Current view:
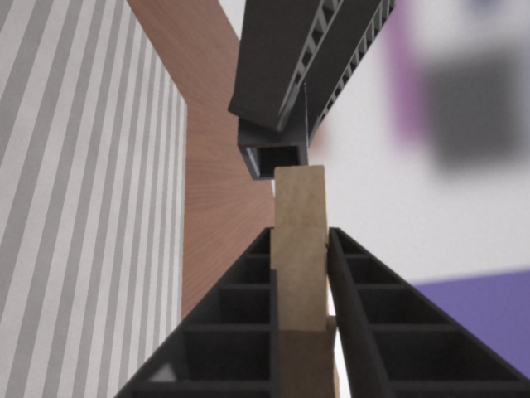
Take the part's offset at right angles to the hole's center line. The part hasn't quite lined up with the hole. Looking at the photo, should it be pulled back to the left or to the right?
It should be pulled back to the left.

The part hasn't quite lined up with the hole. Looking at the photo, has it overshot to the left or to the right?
It has overshot to the right.

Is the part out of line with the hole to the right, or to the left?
right

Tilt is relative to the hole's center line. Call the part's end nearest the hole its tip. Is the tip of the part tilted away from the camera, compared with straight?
No

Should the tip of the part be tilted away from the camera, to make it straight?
Yes

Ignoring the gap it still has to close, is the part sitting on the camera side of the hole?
Yes

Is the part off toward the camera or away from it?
toward
